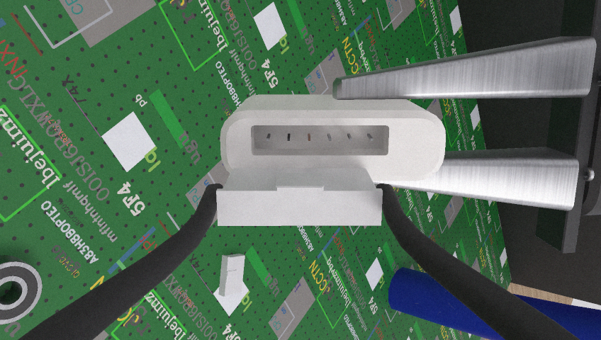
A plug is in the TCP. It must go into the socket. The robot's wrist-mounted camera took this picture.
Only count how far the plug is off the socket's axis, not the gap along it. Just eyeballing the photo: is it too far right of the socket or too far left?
It's too far left.
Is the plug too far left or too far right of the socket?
left
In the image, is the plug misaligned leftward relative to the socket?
Yes
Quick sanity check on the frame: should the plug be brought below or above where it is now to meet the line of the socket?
Above
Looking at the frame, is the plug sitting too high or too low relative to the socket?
Too low
